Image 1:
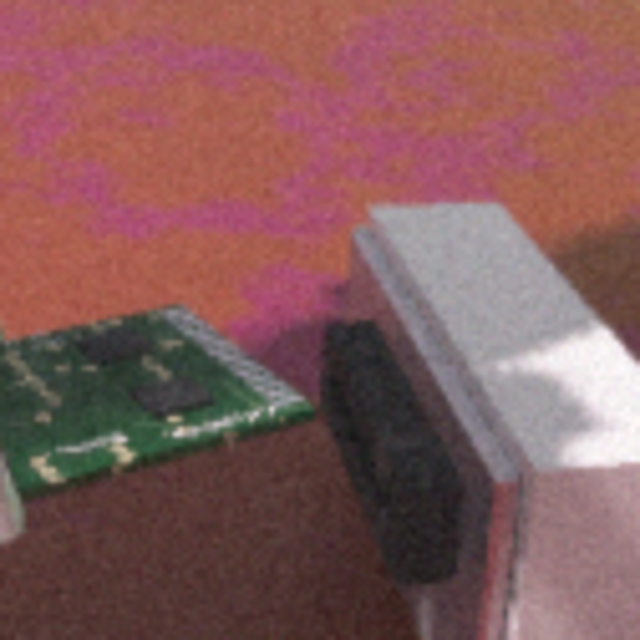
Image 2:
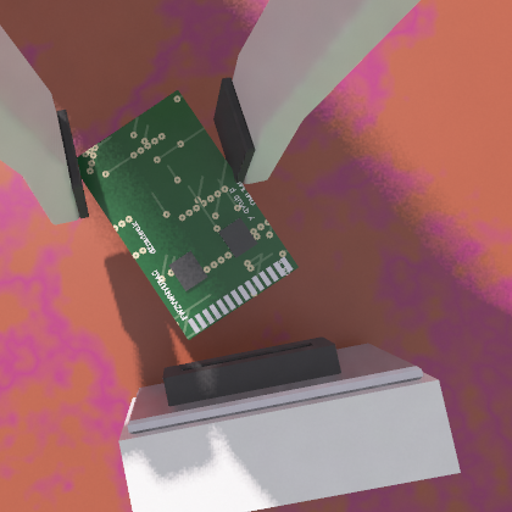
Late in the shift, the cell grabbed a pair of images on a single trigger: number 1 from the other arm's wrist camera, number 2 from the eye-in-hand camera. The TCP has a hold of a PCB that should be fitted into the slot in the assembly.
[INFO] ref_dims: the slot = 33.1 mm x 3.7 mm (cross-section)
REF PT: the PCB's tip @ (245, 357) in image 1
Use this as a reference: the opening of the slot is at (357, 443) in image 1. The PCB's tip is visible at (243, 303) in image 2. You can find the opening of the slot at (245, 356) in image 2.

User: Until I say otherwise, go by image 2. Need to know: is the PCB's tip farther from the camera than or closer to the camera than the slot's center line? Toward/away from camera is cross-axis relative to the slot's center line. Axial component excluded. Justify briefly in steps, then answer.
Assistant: Image 2: leading end at (243, 303), slot at (245, 356)
Image 1: leading end at (245, 357), slot at (357, 443)
Let g be the gap along the axis, d the offset away from image 2's camera, and s the offset to the right in image 2
s ≈ 2.2 mm
In image 2 it looks 12.0 mm out along the axis: 0.98 g + 0.19 d = 12.0
In image 1 it looks -11.3 mm across the axis (down is positive): 0.8 d - 0.6 s = -11.3
Solving: g = 14.7 mm, d = -12.5 mm
=> Closer

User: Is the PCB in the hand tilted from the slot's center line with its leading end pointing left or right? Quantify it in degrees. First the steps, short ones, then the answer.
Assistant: Leading end at (243, 303)
50 mm back along its center line: (126, 129)
If it were straight, that would be at (199, 99)
The difference has a component of 77.3 px left
At about 4.16 px/mm, that's 77.3 / 4.16 = 18.6 mm
Its tail end leans asin(18.6 / 50) = 22° that way, so its leading end points right
=> 22 deg right

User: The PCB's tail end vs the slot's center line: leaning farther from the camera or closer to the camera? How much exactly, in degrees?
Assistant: 3 deg closer

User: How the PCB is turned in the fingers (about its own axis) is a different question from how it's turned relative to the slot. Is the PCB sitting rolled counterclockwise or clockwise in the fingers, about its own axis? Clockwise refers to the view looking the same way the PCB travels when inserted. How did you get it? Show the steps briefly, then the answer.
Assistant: Across its leading end, its midline runs from (188, 340) to (298, 267)
Square in the fingers, that would run from (189, 341) to (296, 267)
So it's rolled about 7° clockwise
=> Clockwise

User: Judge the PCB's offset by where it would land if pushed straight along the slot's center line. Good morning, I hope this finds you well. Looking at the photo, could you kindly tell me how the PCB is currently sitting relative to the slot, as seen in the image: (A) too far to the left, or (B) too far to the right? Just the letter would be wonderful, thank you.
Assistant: B

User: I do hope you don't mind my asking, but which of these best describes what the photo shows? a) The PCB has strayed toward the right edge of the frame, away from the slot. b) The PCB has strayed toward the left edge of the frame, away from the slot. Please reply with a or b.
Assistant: a

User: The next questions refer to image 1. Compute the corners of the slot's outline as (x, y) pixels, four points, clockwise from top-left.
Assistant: (330, 368), (391, 504), (389, 531), (328, 392)

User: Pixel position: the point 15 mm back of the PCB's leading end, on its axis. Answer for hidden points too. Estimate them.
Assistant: (133, 385)

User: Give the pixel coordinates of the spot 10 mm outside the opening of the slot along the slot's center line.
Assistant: (279, 450)

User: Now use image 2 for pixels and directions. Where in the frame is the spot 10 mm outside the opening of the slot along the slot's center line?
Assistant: (237, 318)

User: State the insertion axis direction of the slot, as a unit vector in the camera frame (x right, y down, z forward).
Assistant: [0.20, 0.98, -0.07]

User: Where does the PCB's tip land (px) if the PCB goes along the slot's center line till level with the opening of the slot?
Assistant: (256, 365)

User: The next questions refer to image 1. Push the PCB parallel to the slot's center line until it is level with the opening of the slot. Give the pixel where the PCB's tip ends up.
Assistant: (362, 350)
